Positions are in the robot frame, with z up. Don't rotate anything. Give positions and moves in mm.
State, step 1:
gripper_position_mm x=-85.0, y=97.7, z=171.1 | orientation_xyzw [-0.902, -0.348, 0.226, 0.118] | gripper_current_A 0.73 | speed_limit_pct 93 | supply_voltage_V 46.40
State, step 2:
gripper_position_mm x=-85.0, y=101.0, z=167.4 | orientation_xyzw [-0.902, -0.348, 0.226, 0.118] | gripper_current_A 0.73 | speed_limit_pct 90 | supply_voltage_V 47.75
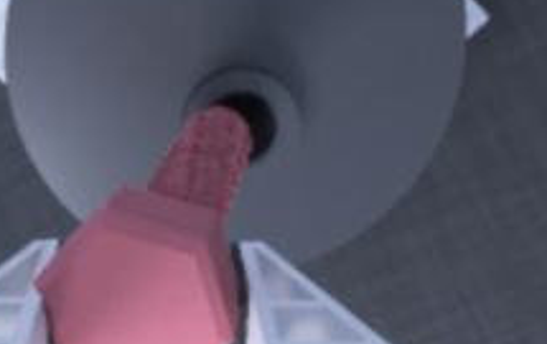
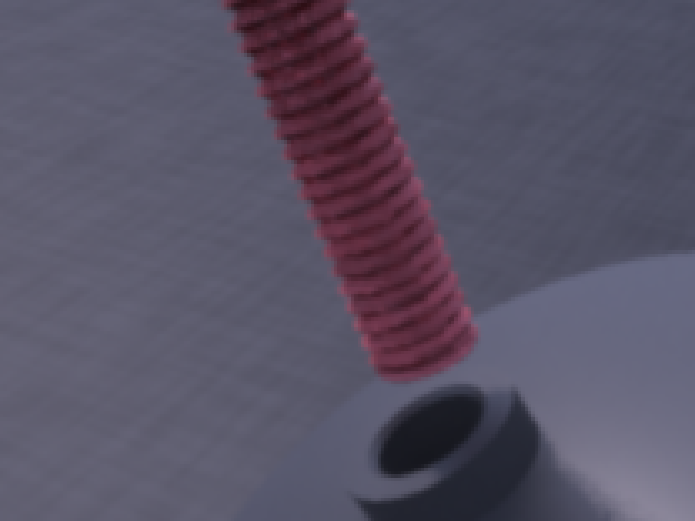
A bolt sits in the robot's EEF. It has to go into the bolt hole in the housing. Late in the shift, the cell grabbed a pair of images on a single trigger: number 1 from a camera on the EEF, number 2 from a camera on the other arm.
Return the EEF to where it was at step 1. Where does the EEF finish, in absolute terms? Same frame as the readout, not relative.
x=-85.0, y=97.7, z=171.1
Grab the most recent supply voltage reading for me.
47.75 V
